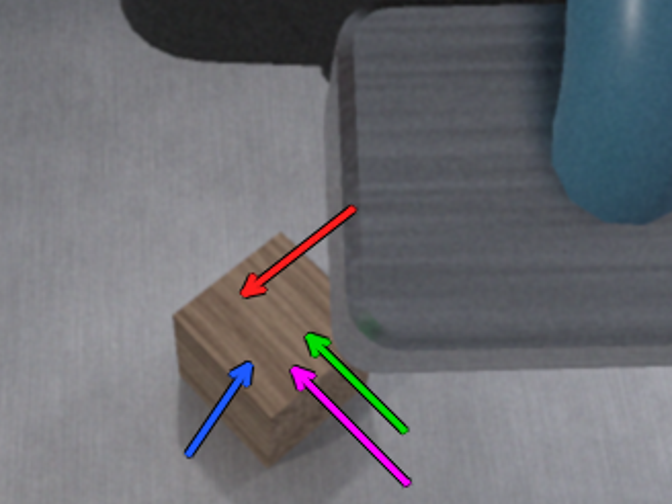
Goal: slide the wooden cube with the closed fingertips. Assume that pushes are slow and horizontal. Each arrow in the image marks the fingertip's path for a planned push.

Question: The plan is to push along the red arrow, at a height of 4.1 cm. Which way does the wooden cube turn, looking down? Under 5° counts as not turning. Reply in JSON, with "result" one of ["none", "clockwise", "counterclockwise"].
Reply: {"result": "counterclockwise"}
